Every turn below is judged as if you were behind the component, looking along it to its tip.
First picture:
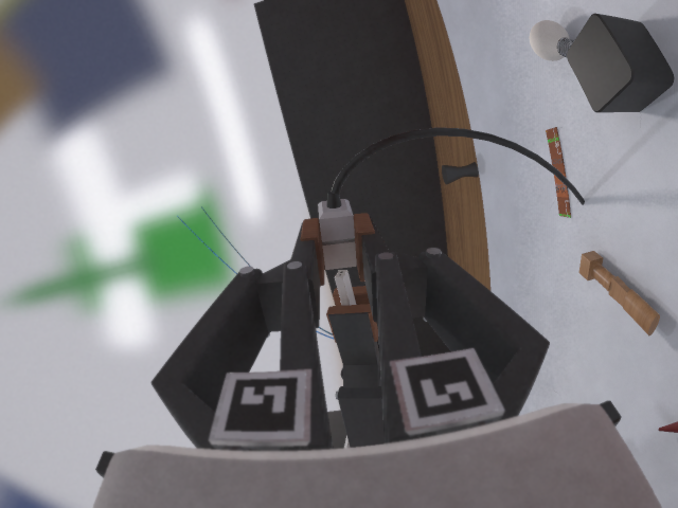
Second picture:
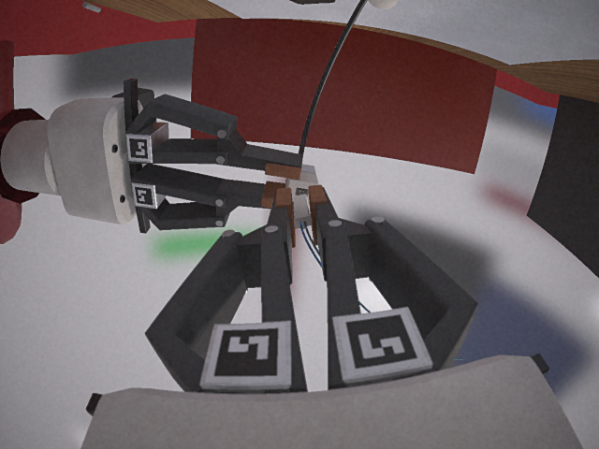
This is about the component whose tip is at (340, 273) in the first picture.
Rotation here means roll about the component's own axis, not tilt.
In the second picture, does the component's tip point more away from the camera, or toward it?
Away
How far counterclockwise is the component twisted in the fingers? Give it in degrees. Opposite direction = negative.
9
